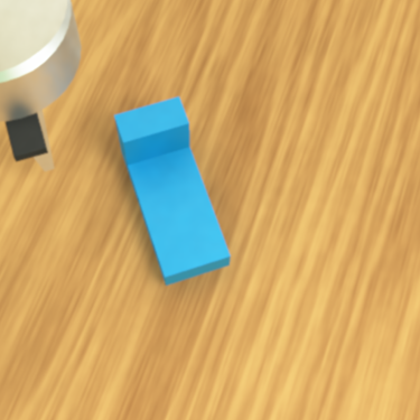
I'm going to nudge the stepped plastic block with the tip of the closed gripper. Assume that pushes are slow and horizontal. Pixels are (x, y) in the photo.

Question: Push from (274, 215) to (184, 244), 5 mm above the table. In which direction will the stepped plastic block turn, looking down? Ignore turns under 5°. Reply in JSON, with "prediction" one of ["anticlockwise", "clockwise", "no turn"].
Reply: {"prediction": "clockwise"}

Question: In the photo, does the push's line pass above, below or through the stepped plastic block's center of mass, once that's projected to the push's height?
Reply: Below it

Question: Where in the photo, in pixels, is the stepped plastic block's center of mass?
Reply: (167, 182)

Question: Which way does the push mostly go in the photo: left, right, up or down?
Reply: left
